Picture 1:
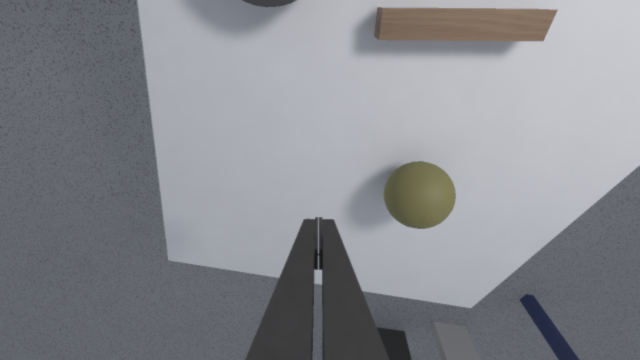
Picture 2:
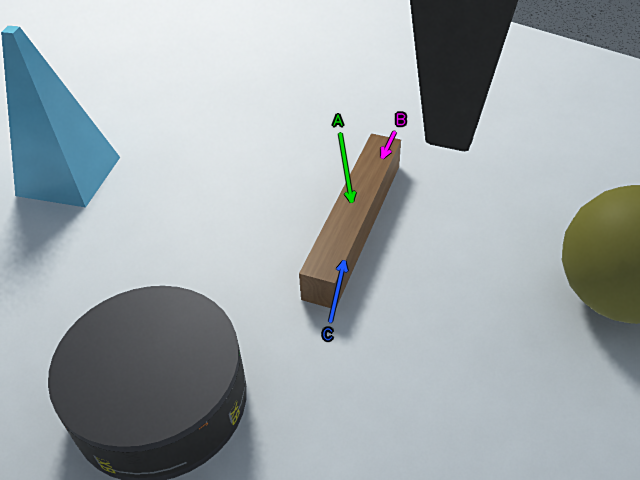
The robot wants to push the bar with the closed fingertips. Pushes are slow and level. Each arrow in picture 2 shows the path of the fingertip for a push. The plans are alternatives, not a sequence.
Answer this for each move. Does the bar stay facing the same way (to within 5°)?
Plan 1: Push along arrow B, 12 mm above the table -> Yes.
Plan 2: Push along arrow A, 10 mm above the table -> No.
